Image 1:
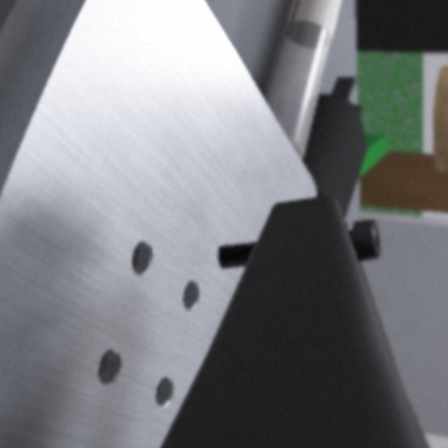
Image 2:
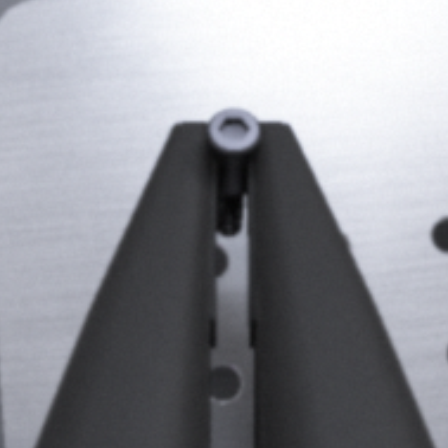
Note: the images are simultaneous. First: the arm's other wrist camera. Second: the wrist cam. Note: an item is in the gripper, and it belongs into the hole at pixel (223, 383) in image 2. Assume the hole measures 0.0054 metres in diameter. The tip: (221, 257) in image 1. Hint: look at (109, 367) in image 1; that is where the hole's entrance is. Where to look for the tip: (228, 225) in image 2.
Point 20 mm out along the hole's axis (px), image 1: (222, 393)
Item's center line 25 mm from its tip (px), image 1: (377, 238)
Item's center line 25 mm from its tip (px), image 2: (234, 128)
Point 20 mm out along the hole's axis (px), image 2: (222, 382)
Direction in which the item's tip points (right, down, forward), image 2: [-0.02, 0.50, 0.87]
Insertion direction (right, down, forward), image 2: [0.01, 0.26, 0.96]
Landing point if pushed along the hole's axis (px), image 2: (228, 240)
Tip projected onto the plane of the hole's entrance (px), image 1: (156, 249)
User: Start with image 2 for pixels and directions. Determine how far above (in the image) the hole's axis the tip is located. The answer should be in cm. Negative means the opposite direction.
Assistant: 2.15
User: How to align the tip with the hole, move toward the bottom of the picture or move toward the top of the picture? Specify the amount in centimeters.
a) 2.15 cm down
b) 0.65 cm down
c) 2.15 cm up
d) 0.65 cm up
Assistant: a
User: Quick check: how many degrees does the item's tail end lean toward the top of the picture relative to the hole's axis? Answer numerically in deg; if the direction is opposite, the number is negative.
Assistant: 15
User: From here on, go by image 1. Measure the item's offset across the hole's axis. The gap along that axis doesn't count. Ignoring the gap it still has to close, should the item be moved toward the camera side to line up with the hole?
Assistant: Yes
